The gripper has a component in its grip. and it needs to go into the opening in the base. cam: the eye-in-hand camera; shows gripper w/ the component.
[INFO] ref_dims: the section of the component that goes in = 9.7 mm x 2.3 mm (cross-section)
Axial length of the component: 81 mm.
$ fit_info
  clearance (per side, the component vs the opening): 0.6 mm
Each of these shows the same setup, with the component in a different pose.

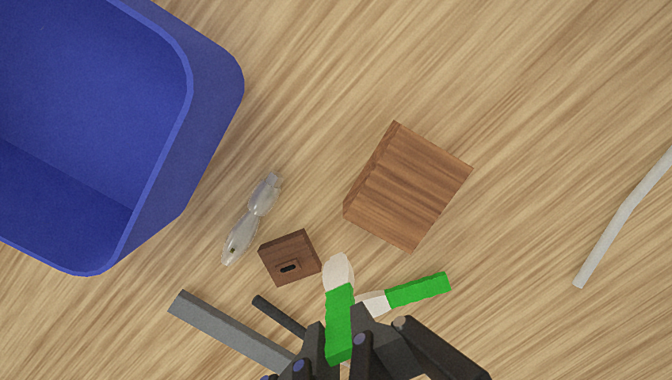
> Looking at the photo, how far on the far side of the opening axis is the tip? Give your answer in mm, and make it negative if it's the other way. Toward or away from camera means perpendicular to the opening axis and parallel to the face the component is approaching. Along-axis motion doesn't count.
-16
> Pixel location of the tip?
(336, 255)
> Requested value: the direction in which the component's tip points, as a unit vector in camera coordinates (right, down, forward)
[-0.03, -0.26, 0.96]

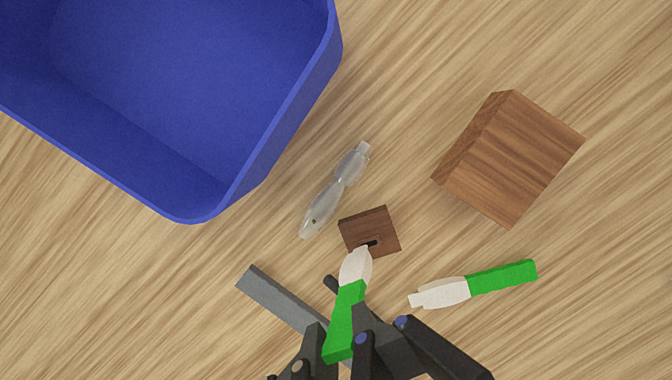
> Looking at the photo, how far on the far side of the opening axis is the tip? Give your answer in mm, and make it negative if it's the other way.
2
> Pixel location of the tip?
(360, 248)
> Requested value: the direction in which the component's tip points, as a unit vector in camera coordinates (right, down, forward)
[0.18, -0.33, 0.93]

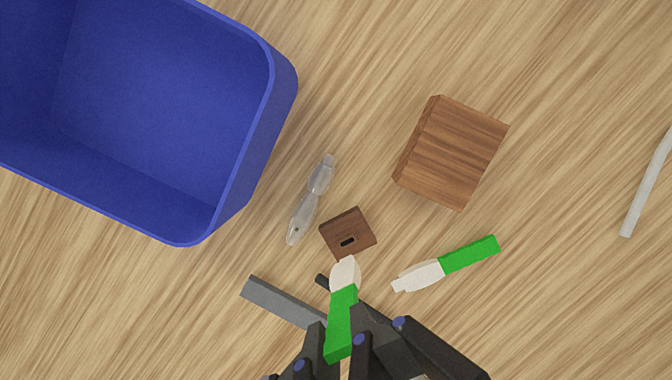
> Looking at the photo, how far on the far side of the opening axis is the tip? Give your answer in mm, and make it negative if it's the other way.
0
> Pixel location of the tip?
(346, 258)
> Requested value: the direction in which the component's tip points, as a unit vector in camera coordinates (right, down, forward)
[0.06, -0.23, 0.97]

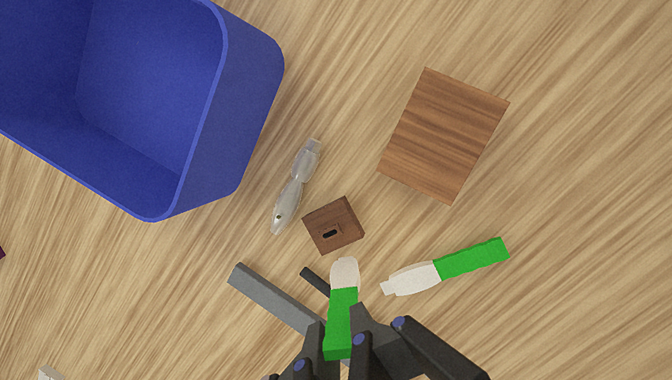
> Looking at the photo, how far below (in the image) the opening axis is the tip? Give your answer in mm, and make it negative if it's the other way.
12
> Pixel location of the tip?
(346, 258)
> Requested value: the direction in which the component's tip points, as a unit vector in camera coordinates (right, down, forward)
[0.06, -0.23, 0.97]

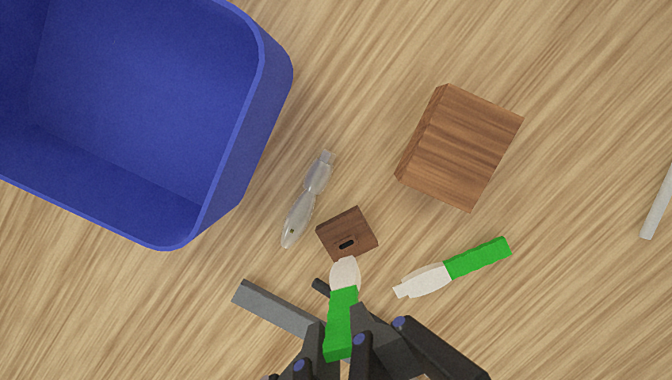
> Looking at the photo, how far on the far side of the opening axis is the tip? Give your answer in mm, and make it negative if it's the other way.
5
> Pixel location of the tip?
(346, 258)
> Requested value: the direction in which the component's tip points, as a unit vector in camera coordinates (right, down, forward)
[0.06, -0.23, 0.97]

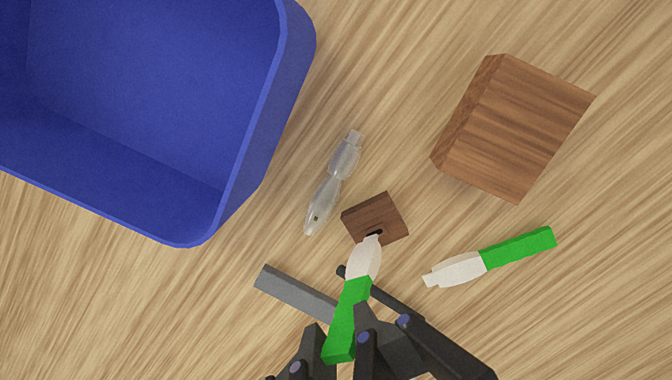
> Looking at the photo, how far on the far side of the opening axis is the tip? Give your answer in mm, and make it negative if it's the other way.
1
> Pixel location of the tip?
(371, 237)
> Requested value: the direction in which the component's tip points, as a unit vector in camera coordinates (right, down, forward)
[0.26, -0.44, 0.86]

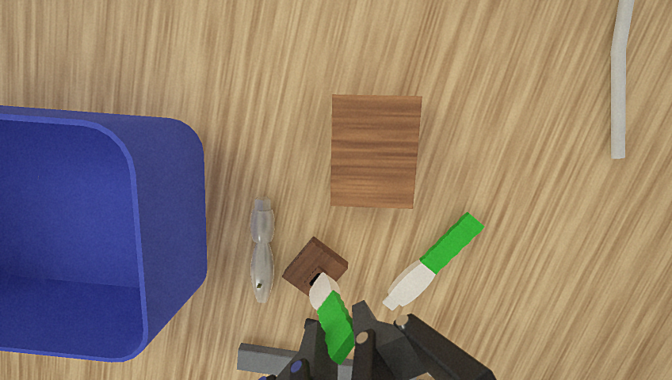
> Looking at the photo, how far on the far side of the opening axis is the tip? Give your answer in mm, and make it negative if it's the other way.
-2
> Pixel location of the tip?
(318, 279)
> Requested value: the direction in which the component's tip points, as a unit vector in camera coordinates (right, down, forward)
[-0.18, -0.04, 0.98]

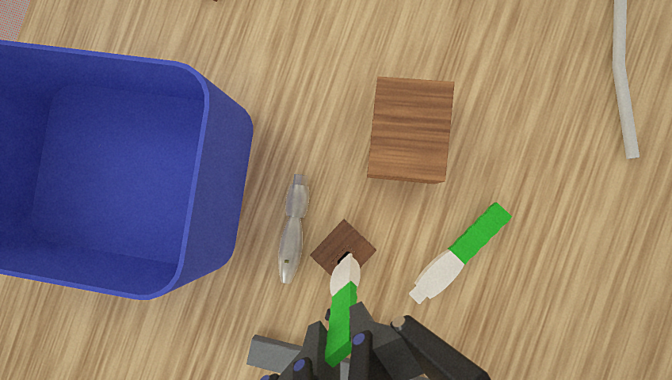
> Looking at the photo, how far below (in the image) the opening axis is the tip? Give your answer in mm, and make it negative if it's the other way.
0
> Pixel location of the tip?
(346, 258)
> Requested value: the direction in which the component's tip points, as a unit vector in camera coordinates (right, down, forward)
[0.06, -0.23, 0.97]
